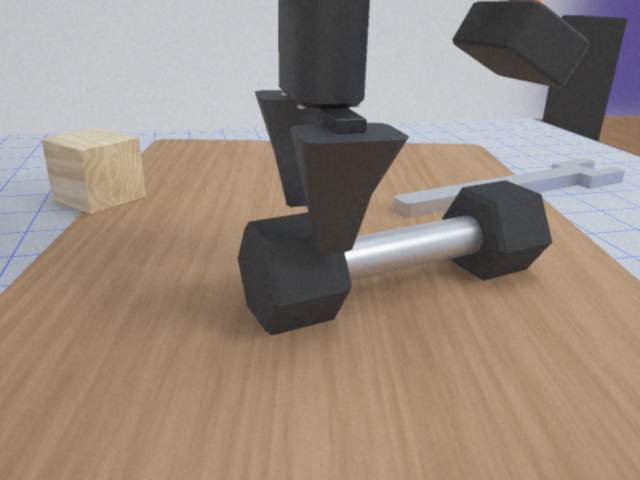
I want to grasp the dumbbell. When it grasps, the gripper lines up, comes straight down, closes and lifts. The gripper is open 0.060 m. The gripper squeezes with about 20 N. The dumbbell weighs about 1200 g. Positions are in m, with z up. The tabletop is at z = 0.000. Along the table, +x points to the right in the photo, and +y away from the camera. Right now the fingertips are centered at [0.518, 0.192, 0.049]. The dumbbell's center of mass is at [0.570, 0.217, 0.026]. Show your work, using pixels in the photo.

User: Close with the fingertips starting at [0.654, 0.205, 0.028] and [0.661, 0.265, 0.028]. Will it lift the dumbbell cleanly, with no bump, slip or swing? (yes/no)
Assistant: Open fingertips: [554, 257] and [530, 217]
Their height above the table: 0.028 m
Way in: clear.
The fingers overlap it by 0.024 m from their tips.
They meet a corner or a slope.
That's too steep for friction to hold.
Answer: no
